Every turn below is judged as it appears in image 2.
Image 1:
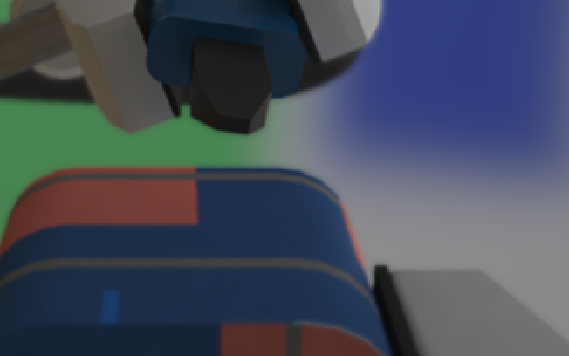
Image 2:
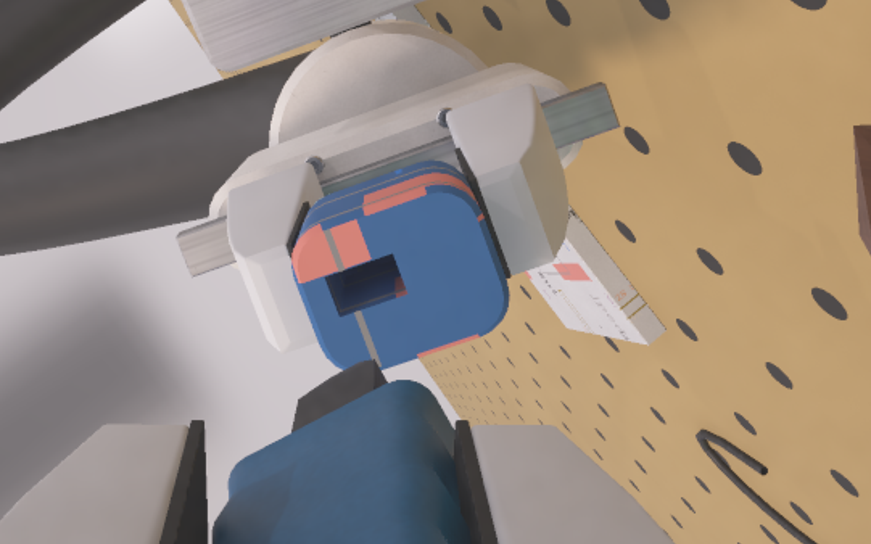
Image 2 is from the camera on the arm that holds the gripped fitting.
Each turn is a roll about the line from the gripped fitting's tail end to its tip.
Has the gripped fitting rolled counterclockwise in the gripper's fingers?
Yes
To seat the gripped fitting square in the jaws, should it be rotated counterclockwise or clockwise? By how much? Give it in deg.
Clockwise, 30°
